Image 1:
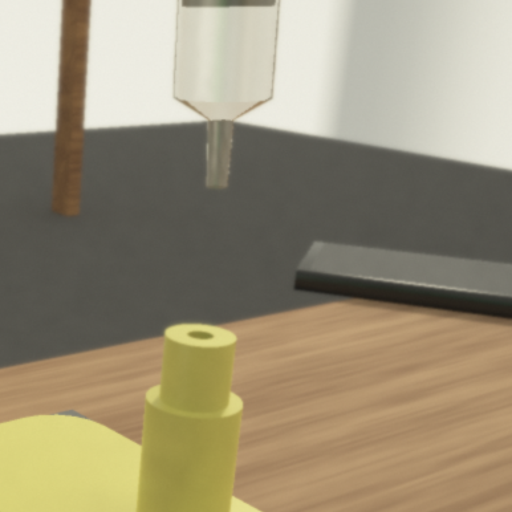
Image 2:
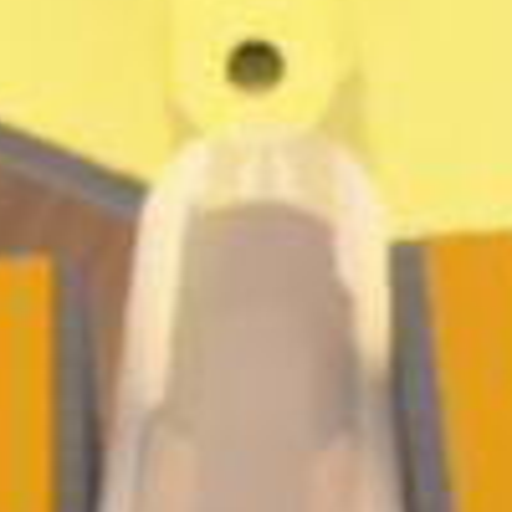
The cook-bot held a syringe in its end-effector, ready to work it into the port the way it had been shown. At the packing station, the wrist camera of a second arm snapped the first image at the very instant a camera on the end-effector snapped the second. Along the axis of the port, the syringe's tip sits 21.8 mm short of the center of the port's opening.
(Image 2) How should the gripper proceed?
Swing the syringe's back end 2° right, pivoting on its tip. Then push it straight in.
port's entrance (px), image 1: [200, 335]
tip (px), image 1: [216, 187]
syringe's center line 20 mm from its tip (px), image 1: [226, 37]
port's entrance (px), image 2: [255, 68]
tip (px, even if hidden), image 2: [266, 171]
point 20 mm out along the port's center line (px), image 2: [263, 163]
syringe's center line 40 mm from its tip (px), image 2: [255, 429]
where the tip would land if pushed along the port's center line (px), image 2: [257, 66]
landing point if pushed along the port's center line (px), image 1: [201, 335]
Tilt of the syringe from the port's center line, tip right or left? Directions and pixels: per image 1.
right
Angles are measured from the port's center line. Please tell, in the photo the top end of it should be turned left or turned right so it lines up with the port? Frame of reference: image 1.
right
